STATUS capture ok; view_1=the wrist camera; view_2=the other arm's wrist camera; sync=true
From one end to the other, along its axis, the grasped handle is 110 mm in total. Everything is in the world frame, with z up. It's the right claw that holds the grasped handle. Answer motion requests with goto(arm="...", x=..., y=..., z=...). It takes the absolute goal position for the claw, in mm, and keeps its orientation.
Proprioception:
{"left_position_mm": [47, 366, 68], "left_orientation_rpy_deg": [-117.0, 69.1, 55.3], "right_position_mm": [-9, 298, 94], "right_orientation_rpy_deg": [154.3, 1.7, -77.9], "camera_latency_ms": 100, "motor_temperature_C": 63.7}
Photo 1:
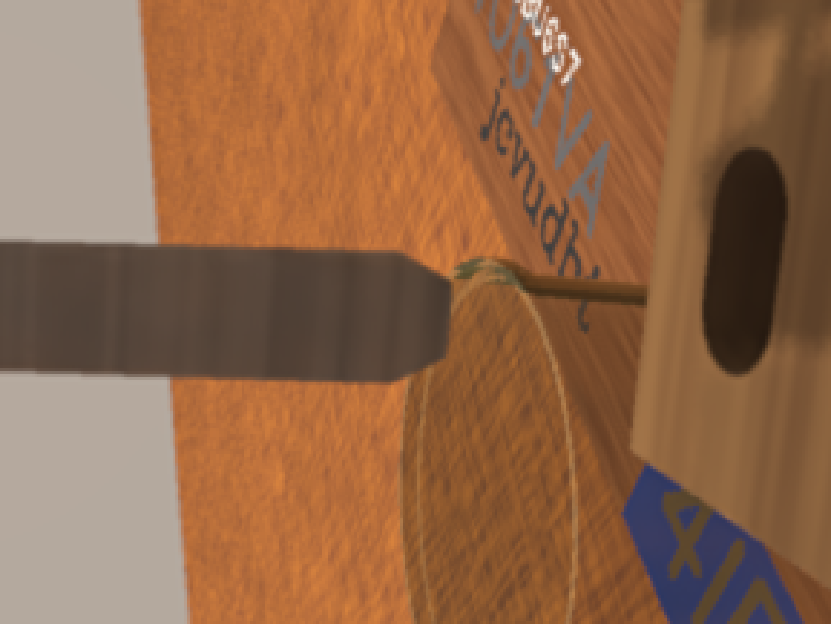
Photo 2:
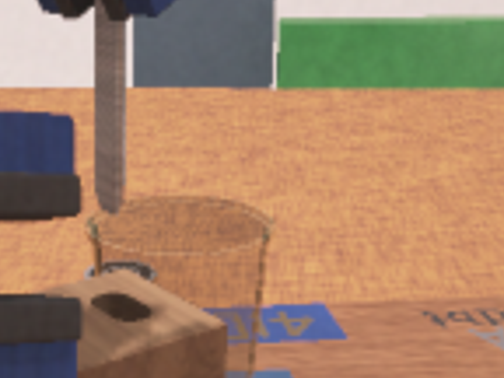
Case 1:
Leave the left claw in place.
goto(arm="left", x=47, y=366, z=68)
